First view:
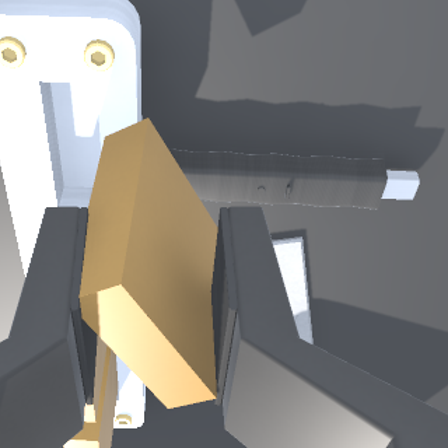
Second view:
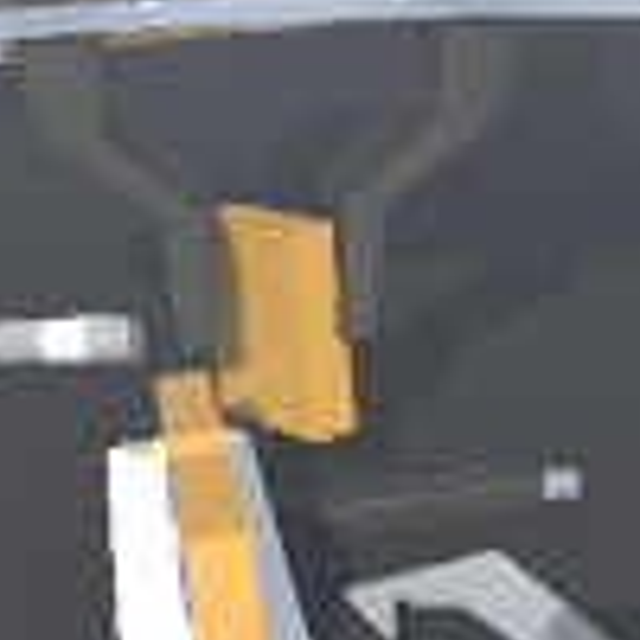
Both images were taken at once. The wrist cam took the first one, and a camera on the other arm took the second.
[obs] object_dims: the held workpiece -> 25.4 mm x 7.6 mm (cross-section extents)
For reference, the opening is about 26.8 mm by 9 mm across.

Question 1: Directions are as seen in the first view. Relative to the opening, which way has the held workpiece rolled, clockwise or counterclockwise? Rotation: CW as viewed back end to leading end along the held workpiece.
counterclockwise
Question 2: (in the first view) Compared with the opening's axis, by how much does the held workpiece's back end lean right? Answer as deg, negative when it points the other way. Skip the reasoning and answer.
-1
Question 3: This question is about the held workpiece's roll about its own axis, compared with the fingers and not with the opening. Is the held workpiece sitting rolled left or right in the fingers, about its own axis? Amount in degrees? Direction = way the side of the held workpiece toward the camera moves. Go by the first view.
left, 29°
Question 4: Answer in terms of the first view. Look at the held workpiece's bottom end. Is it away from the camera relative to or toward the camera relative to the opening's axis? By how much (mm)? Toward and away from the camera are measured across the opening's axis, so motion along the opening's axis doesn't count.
toward, 3.4 mm
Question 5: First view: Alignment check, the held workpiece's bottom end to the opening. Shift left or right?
left
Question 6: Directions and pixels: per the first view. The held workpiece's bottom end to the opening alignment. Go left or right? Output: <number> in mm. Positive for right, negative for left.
-15.9
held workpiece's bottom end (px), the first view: (166, 187)
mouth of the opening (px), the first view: (75, 153)
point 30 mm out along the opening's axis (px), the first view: (43, 281)
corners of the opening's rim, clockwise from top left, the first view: (38, 81), (96, 83), (105, 212), (57, 210)
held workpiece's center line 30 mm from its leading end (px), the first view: (149, 334)
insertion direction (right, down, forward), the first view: [0.07, -0.75, 0.66]
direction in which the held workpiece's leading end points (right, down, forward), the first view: [0.09, -0.75, 0.66]
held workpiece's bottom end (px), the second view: (287, 418)
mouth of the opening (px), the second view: (193, 486)
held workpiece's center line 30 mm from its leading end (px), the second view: (264, 237)
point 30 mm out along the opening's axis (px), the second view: (170, 308)
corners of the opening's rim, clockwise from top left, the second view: (161, 460), (214, 453), (229, 514), (170, 523)
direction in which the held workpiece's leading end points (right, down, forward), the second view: [0.10, 0.86, 0.51]
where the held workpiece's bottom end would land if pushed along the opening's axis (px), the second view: (293, 470)
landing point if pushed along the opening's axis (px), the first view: (169, 153)
